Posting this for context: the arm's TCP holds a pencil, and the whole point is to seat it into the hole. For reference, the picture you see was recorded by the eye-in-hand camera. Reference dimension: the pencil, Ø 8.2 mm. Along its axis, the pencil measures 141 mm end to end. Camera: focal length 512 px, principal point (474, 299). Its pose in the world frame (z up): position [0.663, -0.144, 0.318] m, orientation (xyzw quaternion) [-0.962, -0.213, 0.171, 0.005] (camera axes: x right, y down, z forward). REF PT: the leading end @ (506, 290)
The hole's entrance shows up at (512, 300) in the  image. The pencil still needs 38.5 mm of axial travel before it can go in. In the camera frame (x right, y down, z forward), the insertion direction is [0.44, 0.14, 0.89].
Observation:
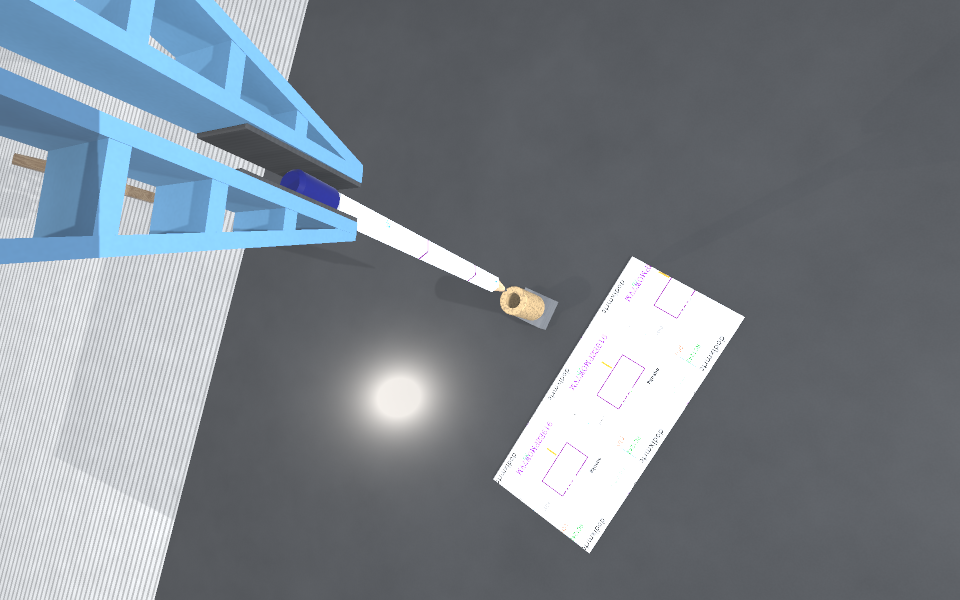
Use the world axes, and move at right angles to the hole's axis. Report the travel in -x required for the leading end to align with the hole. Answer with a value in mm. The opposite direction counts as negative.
11.2

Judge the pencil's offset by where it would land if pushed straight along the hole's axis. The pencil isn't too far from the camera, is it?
No, it isn't.

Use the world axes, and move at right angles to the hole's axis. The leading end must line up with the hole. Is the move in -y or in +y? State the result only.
-y

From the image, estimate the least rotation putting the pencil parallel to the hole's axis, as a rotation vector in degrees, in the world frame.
[2, -1, 0]

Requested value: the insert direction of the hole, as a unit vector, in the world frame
[0.14, 0.00, -0.99]

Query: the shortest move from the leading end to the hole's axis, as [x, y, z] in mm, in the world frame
[-11.2, -4.4, -1.5]

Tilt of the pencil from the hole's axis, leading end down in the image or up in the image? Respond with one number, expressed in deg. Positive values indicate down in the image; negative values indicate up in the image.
2

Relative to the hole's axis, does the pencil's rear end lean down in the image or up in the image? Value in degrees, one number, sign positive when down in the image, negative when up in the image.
-2

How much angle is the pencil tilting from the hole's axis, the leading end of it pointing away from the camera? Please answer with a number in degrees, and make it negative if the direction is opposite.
1

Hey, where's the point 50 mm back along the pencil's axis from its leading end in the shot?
(460, 267)

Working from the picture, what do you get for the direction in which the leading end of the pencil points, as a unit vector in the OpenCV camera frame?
[0.42, 0.16, 0.89]

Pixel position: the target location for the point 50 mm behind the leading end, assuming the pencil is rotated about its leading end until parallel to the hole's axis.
(457, 271)

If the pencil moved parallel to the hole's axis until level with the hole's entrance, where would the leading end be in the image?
(533, 301)
